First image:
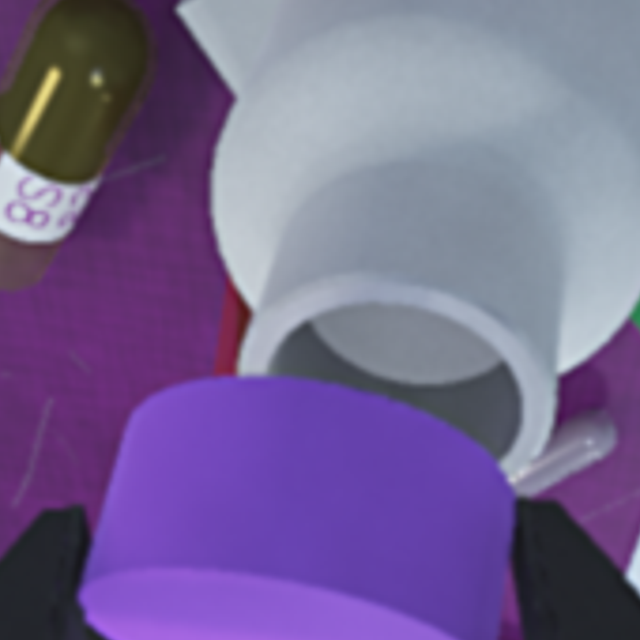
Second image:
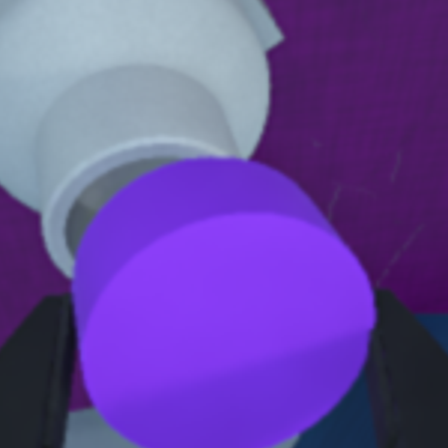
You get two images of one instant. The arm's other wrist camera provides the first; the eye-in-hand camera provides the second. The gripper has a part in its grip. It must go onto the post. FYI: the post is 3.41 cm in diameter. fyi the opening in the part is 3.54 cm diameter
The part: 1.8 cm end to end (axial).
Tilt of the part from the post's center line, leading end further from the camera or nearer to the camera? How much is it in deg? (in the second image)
further, 16.1°

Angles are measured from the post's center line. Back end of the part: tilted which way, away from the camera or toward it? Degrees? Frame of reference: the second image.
Toward the camera, 16.1°

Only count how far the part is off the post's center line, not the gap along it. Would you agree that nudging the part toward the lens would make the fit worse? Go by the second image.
No

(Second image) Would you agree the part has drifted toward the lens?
No

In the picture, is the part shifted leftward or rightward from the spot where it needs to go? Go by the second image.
It's shifted rightward.

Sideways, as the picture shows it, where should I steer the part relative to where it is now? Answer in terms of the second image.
Further left
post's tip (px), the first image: (392, 405)
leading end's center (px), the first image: (319, 478)
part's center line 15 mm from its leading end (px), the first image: (289, 617)
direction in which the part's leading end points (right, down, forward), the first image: [0.19, -0.91, 0.38]
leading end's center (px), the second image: (205, 279)
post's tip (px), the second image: (154, 227)
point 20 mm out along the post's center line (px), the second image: (178, 323)
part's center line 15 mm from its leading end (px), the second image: (228, 335)
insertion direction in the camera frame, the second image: [-0.24, -0.75, 0.62]
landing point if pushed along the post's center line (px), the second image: (188, 224)
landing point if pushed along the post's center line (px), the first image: (341, 395)
